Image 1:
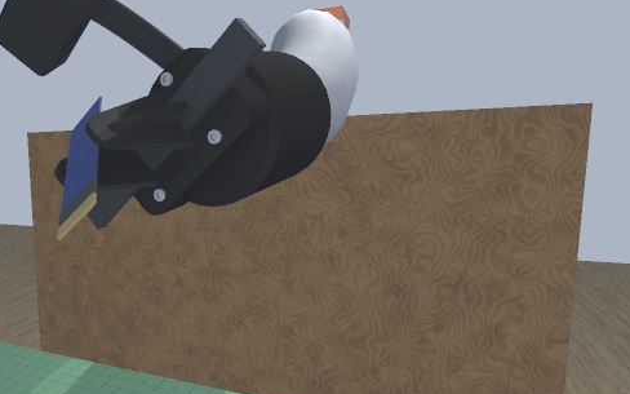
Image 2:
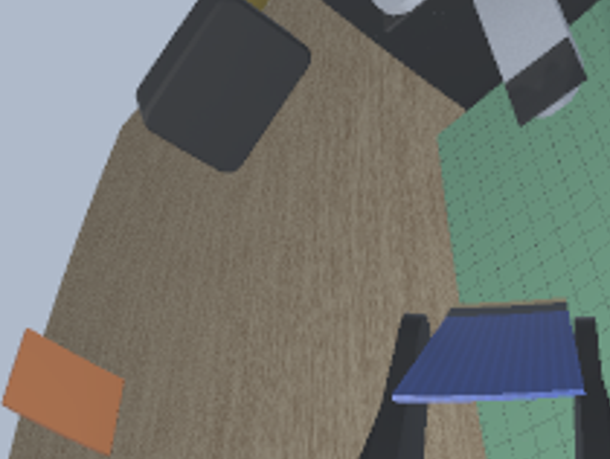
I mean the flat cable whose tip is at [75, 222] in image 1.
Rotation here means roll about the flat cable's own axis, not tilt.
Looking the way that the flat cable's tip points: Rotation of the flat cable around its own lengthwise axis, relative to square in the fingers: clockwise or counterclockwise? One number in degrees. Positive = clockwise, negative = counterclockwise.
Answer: -4
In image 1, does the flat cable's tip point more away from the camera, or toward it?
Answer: Toward
